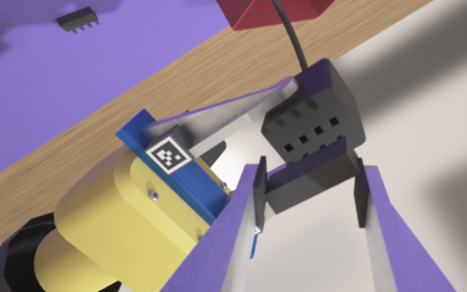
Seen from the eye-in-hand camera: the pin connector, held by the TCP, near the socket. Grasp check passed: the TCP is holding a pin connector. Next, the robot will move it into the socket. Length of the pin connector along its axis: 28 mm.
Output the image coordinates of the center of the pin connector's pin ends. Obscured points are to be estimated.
[315, 151]
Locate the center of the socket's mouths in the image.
[310, 135]
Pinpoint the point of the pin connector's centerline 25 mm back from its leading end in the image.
[310, 180]
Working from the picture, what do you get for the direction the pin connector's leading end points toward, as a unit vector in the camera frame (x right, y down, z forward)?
[0.08, -0.28, 0.96]
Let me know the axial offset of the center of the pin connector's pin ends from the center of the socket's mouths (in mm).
11 mm
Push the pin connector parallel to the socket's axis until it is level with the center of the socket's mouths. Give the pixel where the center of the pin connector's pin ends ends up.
[315, 137]
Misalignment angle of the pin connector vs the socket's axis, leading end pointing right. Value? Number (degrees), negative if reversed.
+4
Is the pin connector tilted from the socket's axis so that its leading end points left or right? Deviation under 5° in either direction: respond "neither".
neither
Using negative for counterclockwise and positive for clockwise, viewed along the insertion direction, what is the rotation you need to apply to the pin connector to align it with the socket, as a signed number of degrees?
-3°
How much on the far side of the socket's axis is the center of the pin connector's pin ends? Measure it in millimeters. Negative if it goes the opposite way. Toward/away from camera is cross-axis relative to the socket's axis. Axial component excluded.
+1
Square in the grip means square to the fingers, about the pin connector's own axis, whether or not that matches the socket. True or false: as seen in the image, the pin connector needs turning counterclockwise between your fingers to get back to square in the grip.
False
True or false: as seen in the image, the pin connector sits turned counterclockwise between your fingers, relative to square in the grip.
True
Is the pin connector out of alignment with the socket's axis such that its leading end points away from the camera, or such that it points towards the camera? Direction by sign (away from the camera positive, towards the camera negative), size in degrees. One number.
+9
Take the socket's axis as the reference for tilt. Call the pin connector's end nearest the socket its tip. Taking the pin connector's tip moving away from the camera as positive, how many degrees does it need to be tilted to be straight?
-9°
